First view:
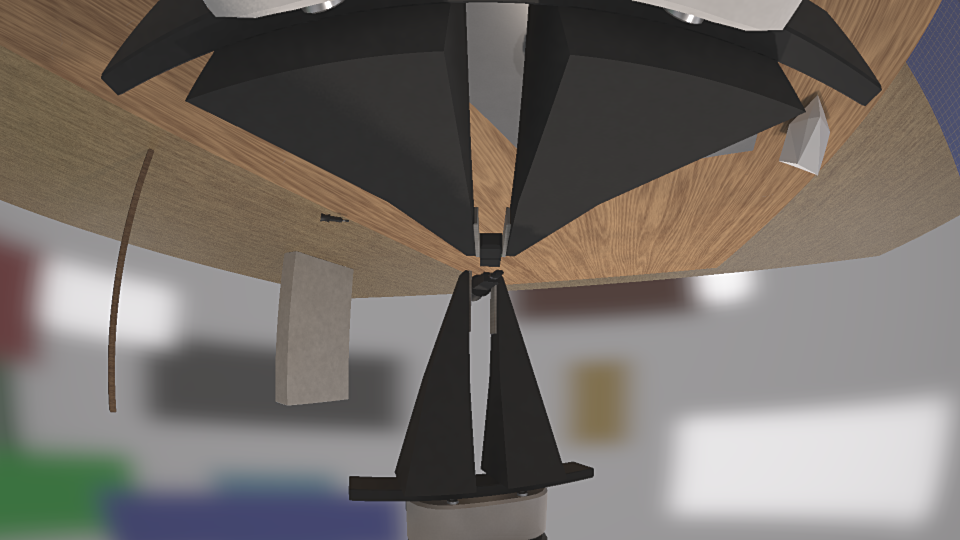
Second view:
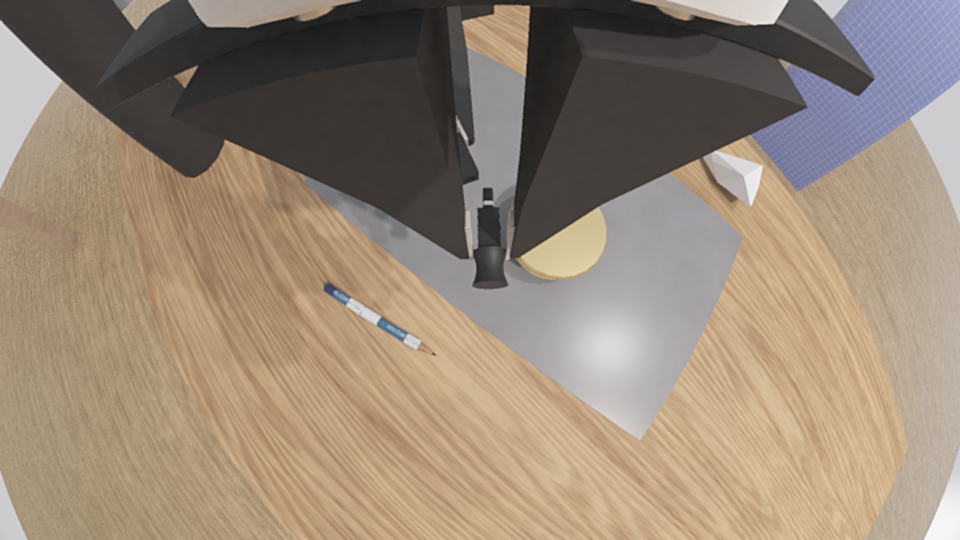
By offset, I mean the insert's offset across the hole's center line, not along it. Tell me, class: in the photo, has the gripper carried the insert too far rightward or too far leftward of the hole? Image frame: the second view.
It has carried it too far rightward.

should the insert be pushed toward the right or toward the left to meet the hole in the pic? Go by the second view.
toward the left

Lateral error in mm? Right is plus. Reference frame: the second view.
5 mm

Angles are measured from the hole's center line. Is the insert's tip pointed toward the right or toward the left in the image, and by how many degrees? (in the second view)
Toward the right, 20°

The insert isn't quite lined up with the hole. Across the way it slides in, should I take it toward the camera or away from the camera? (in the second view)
away

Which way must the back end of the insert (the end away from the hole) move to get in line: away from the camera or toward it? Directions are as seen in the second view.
Away from the camera

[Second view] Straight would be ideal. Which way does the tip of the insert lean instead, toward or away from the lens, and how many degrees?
Away from the lens, 5°

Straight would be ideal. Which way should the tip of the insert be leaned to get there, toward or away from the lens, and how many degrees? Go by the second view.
Toward the lens, 5°
